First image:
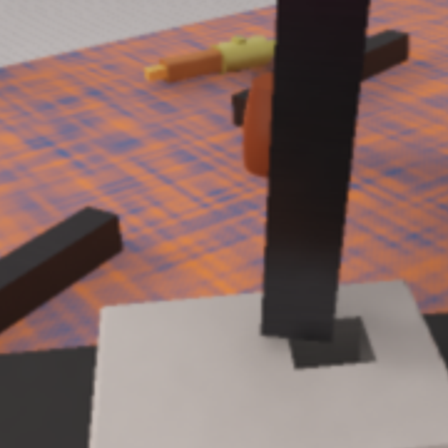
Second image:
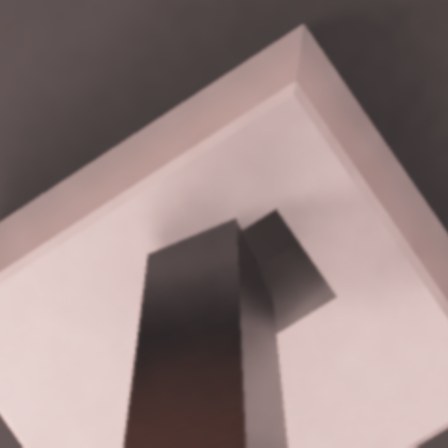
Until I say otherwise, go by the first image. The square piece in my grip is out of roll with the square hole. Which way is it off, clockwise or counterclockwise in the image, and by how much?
Clockwise, by 11.7°.
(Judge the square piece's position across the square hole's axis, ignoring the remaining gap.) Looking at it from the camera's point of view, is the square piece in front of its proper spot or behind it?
behind
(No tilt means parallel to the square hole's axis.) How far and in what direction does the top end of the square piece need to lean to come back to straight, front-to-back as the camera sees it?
1.9° away from the camera
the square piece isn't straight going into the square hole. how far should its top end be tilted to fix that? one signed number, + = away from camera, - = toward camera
+1.9°
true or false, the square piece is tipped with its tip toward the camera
false
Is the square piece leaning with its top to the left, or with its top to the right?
Top to the right
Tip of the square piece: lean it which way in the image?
Right
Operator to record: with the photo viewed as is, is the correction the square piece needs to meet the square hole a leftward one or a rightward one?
Rightward
